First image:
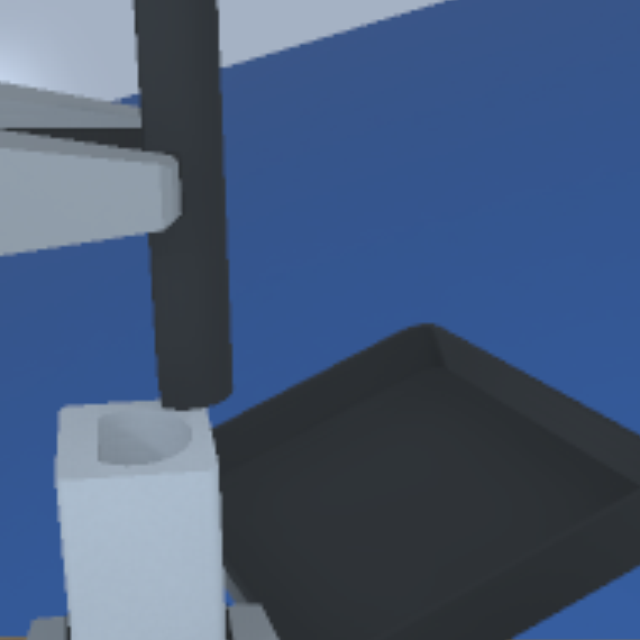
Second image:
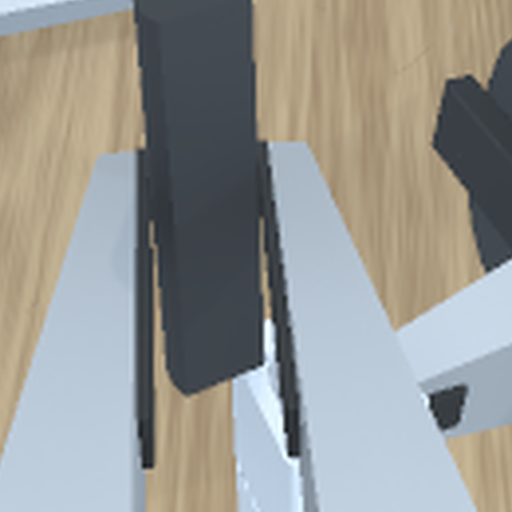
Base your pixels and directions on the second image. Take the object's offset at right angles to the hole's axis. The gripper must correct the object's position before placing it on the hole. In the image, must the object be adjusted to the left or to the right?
To the right

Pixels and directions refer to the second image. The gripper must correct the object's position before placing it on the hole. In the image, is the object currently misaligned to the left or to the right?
To the left

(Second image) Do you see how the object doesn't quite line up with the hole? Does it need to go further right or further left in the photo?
It needs to go further right.

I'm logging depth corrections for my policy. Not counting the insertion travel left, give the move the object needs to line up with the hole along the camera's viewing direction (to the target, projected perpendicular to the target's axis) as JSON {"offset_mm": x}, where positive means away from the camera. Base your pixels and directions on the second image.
{"offset_mm": -2}

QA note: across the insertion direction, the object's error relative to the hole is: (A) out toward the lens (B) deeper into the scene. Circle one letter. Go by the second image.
B

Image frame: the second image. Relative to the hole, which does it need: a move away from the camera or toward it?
toward
